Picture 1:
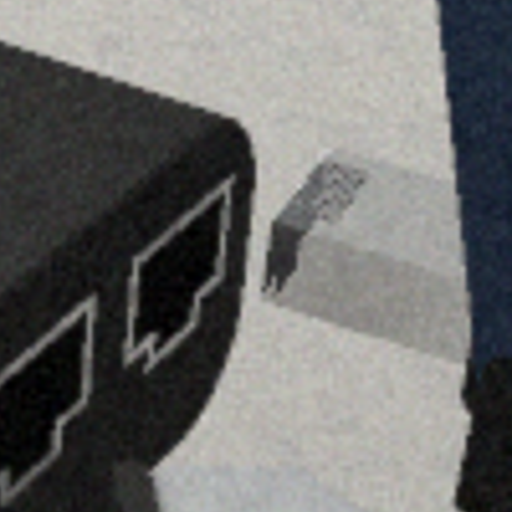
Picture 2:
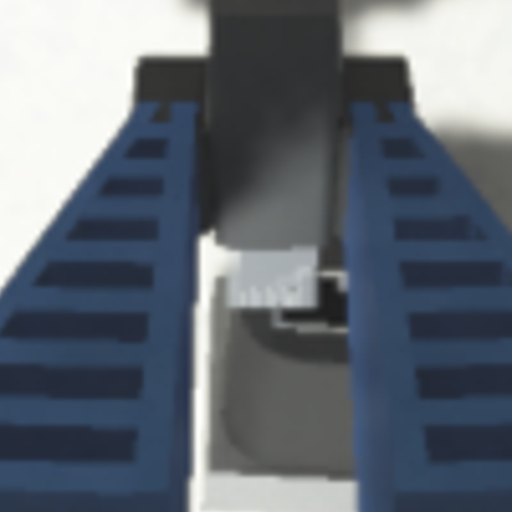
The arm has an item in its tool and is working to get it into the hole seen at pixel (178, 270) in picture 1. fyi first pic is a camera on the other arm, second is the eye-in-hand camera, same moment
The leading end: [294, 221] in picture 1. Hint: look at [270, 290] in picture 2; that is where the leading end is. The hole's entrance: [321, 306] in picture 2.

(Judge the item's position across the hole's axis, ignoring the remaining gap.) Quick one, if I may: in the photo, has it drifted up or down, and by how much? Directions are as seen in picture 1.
Up, 6.0 mm
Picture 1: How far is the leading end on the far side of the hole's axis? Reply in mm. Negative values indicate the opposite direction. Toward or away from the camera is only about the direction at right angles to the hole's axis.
5.4
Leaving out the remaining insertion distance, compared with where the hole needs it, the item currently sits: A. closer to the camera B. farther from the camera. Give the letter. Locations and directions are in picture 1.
B
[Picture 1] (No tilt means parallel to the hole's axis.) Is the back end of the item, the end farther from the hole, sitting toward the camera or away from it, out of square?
Away from it
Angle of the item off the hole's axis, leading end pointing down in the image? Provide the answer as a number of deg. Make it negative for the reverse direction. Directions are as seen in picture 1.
2.7
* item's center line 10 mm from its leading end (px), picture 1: [430, 263]
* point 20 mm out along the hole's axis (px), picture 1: [445, 370]
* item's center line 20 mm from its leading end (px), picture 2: [272, 186]
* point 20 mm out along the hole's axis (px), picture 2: [345, 210]
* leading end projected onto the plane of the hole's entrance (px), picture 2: [266, 312]
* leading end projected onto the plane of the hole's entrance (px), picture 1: [234, 200]
